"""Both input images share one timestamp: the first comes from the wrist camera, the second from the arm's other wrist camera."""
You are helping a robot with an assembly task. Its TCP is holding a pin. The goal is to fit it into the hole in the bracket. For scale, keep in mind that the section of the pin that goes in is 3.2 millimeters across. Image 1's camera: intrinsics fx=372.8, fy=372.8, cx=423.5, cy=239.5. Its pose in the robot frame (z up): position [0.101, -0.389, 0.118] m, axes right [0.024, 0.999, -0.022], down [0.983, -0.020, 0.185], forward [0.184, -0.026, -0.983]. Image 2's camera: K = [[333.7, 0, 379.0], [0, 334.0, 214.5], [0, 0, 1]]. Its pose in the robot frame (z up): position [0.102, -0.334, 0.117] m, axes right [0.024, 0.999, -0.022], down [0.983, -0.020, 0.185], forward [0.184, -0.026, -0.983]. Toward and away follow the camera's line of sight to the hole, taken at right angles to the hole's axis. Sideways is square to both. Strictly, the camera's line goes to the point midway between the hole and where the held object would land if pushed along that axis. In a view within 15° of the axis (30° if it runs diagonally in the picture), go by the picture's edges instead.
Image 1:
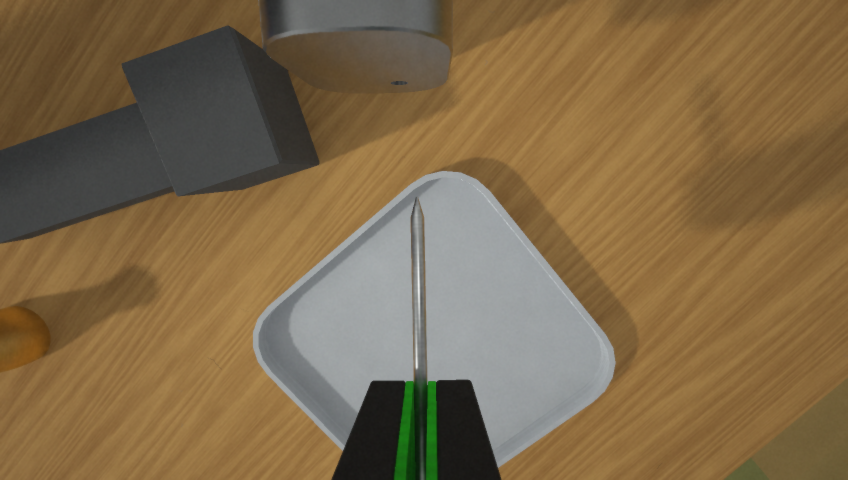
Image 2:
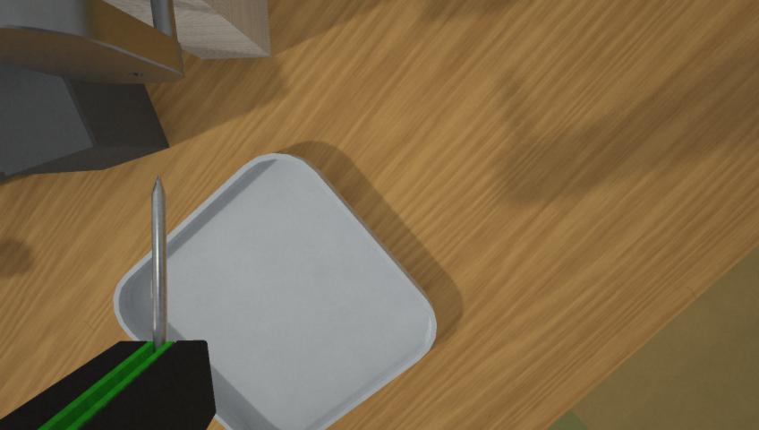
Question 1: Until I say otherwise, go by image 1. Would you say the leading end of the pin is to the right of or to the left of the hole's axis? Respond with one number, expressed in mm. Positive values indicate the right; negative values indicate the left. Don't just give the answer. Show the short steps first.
Leading end at [416, 196], hole at [399, 83]
Gap along the axis ≈ 25.2 mm
Pushed straight in, it lands at [413, 80]
Its miss has a component of 14.6 px to the right
Scale that way ≈ 4.55 px/mm
Offset = 14.6 / 4.55 = 3.2 mm
Answer: 3.2

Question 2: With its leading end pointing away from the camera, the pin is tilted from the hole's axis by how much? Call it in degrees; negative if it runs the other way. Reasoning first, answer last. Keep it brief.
Leading end at [416, 196]
50 mm back along its center line: [421, 416]
If it were straight, that would be at [422, 394]
The difference has a component of 25.5 px nearer to the camera
At about 2.57 px/mm, that's 25.5 / 2.57 = 9.9 mm
Its tail end leans asin(9.9 / 50) = 11° that way, so its leading end points further from the camera
Answer: 11

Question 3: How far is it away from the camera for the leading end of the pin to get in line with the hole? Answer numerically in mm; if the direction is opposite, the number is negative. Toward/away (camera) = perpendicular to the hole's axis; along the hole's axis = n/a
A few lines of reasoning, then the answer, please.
Image 1: leading end at [416, 196], hole at [399, 83]
Image 2: leading end at [158, 176], hole at [136, 74]
Let g be the gap along the axis, d the offset away from image 1's camera, and s the offset to the right in image 1
s ≈ 3.2 mm
In image 1 it looks 24.1 mm out along the axis: 0.98 g + 0.21 d = 24.1
In image 2 it looks 1.4 mm across the axis (right is positive): 0.53 d + 0.85 s = 1.4
Solving: g = 25.1 mm, d = -2.5 mm
Answer: 2.5
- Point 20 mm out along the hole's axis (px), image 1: [402, 174]
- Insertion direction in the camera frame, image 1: [-0.02, -0.98, -0.18]
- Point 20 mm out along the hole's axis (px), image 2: [149, 156]
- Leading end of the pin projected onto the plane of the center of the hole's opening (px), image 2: [143, 71]

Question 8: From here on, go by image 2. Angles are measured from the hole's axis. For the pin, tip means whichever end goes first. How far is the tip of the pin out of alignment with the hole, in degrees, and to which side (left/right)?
6 degrees, right

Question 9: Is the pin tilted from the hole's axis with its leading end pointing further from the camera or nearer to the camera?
Further
